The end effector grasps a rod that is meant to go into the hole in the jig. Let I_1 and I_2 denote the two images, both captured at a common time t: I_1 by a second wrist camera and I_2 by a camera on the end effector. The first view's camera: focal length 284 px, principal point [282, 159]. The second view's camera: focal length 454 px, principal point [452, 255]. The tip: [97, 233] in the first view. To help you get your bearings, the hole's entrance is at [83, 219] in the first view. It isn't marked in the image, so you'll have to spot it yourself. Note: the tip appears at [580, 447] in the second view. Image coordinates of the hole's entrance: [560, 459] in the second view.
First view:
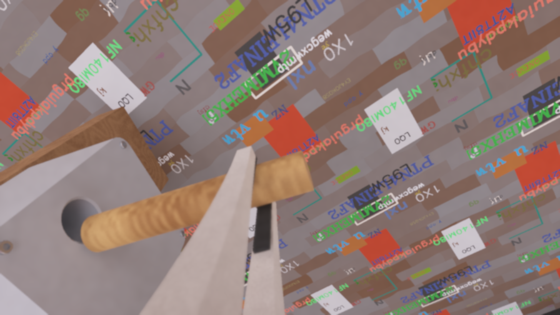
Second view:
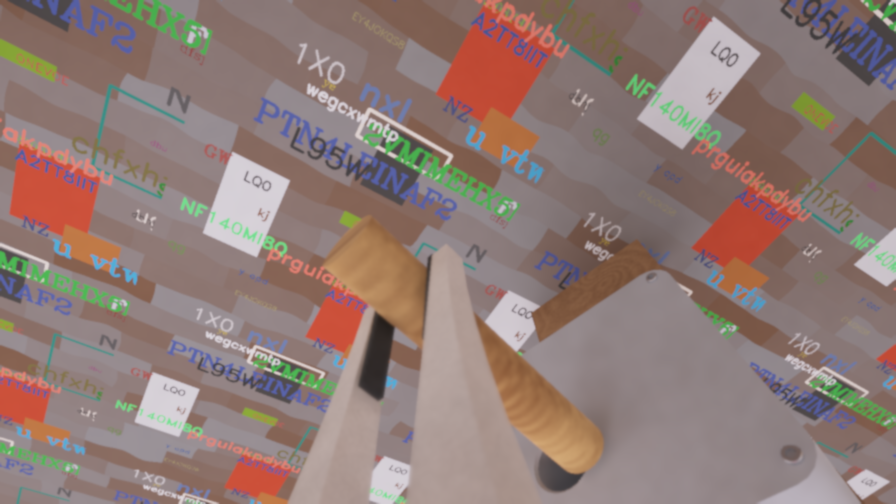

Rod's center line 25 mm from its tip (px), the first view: [149, 217]
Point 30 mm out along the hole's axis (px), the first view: [147, 200]
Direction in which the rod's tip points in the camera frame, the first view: [-0.95, 0.29, 0.14]
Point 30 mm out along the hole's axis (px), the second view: [499, 408]
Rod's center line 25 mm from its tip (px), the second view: [529, 402]
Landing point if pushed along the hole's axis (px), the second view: [582, 449]
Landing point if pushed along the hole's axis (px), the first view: [95, 233]
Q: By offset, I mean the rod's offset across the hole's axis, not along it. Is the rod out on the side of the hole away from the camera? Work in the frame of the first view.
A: Yes
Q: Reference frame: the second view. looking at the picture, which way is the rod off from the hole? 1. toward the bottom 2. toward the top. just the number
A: 2
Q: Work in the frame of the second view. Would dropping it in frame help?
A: Yes
